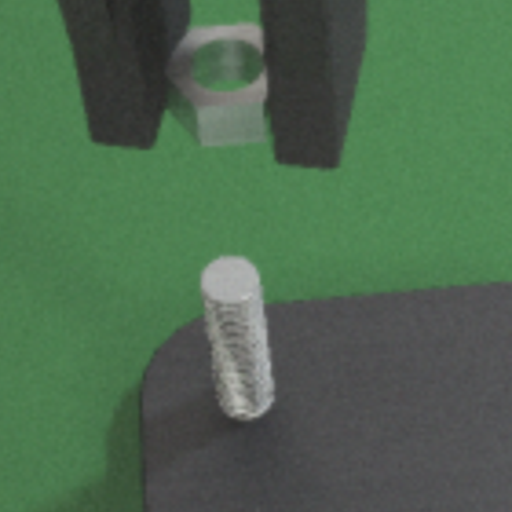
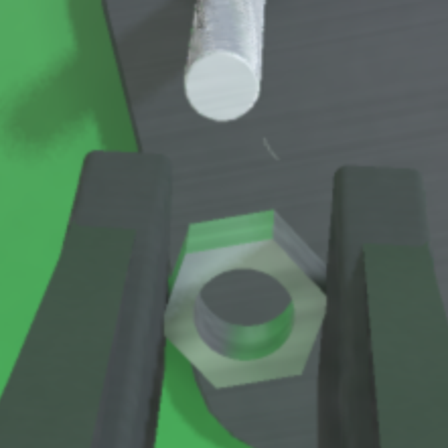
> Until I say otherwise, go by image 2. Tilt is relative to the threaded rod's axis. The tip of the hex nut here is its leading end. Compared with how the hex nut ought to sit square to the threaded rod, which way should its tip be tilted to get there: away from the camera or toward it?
Toward it
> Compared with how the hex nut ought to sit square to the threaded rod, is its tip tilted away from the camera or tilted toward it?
Away from the camera
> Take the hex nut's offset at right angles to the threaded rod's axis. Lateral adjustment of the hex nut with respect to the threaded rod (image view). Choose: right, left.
Left
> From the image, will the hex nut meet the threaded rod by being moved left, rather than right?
Yes
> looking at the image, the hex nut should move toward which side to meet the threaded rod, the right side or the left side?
the left side
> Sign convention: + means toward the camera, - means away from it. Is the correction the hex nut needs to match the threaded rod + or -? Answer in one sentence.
The correction is +.
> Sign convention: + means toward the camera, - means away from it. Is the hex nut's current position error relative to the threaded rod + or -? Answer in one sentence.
The error is -.
